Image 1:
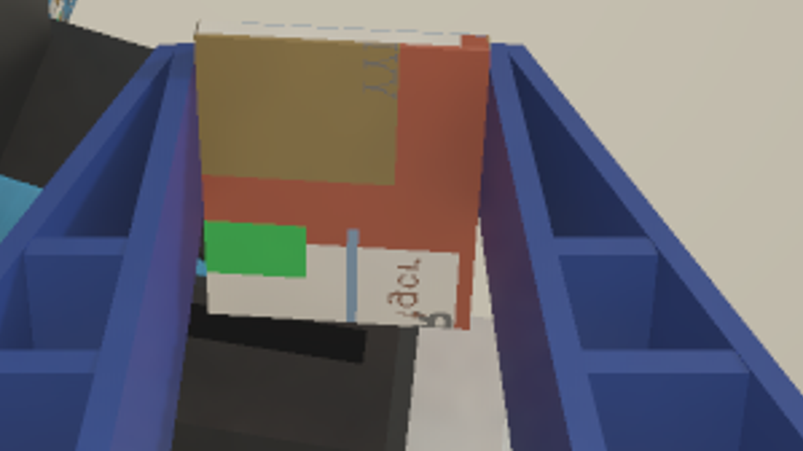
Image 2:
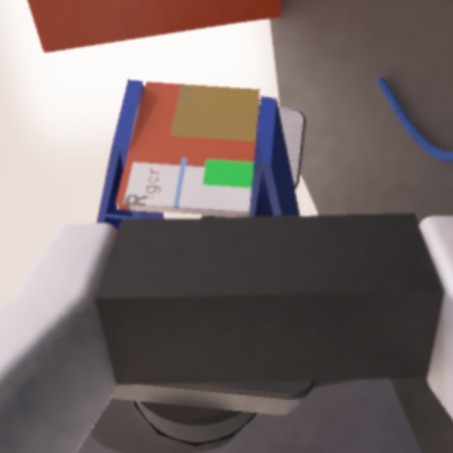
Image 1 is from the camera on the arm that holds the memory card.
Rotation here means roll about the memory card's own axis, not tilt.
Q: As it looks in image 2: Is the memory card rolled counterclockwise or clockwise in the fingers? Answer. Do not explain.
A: counterclockwise
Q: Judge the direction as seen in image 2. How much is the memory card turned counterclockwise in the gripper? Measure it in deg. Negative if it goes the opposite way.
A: 4.2
